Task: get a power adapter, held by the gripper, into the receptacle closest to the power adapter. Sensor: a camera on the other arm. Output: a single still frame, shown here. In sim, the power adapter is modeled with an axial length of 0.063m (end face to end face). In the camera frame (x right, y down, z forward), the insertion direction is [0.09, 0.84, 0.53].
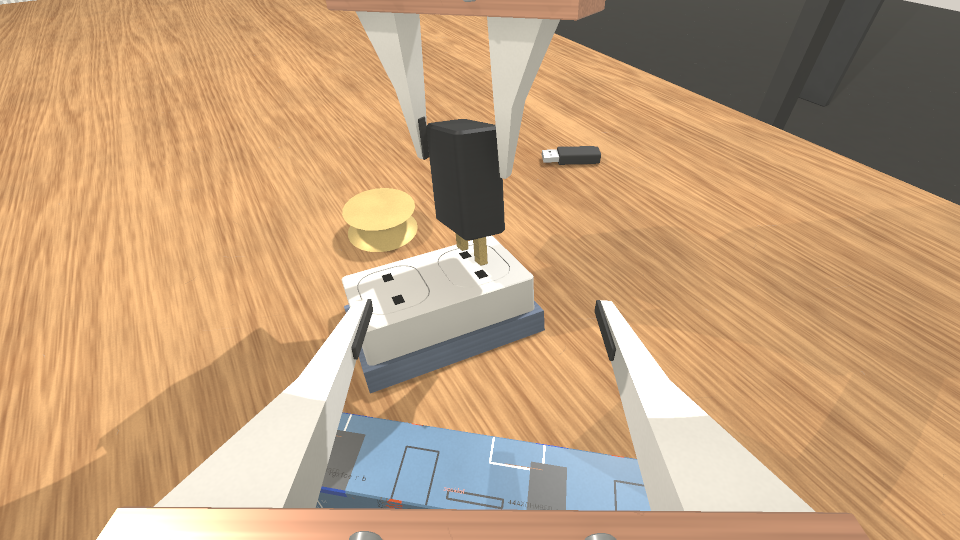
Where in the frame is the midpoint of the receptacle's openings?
(472, 264)
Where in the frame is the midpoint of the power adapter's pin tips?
(471, 255)
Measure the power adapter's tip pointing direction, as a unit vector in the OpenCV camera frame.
[0.07, 0.90, 0.42]
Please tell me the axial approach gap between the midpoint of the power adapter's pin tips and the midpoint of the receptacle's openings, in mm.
9.2
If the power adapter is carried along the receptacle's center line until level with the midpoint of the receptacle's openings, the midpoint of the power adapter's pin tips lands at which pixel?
(473, 271)
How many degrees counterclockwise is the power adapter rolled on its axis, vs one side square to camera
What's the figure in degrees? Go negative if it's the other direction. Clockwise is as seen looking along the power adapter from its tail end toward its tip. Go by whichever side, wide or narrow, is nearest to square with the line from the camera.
+23
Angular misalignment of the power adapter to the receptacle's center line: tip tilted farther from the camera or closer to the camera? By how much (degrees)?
7 degrees closer
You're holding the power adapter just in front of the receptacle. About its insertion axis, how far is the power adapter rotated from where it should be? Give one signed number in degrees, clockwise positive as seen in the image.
-3°
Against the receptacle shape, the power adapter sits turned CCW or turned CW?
CCW
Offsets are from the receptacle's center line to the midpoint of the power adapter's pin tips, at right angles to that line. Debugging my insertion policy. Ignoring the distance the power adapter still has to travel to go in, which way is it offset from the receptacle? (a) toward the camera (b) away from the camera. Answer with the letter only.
a
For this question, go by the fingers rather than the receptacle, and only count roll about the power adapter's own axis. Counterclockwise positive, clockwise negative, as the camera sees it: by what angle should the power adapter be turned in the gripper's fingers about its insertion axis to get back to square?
30°
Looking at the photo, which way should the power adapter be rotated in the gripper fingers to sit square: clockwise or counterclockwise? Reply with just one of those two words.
counterclockwise
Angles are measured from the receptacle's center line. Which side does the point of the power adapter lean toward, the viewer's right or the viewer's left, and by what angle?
The viewer's left, 2°
